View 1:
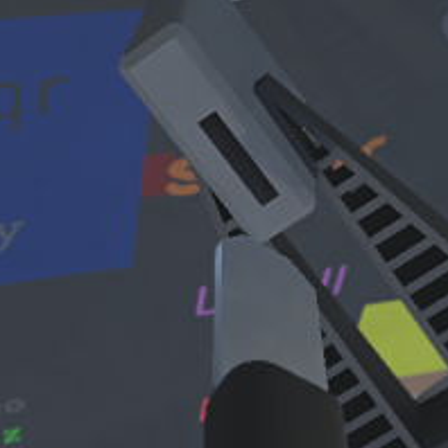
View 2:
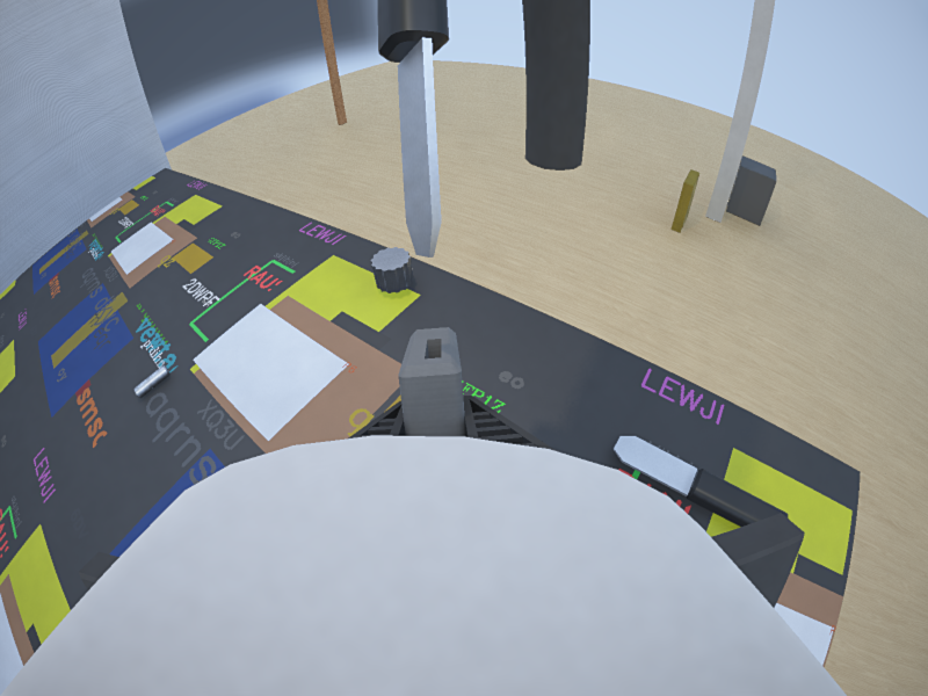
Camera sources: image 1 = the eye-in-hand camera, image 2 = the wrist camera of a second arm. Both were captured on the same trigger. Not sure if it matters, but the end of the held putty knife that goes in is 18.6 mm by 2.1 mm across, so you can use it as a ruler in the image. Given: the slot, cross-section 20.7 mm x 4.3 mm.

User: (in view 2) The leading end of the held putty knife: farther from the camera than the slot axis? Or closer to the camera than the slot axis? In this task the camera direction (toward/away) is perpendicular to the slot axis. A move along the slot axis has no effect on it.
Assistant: Closer
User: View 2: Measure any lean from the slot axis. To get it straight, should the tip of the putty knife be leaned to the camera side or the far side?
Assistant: Lean it 4.0° to the camera side.
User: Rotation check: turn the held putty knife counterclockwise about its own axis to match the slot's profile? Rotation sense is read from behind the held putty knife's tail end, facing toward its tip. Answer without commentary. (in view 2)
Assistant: No
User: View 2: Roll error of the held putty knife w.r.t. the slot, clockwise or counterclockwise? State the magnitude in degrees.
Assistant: Counterclockwise, 22.3°
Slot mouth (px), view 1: (239, 159)
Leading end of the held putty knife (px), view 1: (265, 249)
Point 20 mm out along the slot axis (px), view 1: (234, 197)
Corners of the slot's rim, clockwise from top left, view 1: (197, 123), (215, 110), (279, 195), (261, 206)
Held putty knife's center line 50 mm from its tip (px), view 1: (273, 405)
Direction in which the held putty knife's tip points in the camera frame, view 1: [-0.04, -0.45, 0.89]
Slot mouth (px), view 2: (433, 347)
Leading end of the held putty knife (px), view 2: (424, 255)
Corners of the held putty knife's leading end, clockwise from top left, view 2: (416, 254), (420, 254), (433, 257), (429, 257)
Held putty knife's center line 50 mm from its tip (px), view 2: (413, 55)
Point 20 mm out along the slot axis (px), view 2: (427, 273)
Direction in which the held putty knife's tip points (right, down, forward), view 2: [0.05, 0.95, 0.32]
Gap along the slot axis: 2.51 cm
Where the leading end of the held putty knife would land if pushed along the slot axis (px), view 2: (432, 357)
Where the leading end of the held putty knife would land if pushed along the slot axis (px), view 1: (268, 197)
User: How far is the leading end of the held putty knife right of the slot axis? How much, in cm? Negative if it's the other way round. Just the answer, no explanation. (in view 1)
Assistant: +0.62
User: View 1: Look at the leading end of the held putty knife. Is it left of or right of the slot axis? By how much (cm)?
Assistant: Right, 0.62 cm
